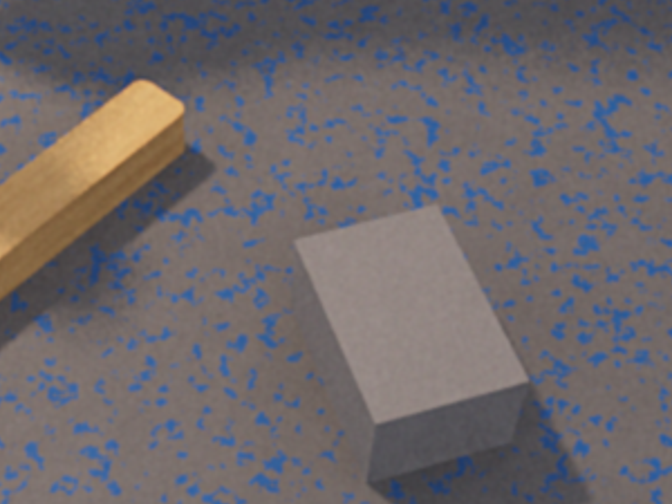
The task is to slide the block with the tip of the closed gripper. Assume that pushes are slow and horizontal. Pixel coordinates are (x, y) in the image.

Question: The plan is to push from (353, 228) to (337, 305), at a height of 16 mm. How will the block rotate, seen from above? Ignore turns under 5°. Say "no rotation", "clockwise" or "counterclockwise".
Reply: counterclockwise
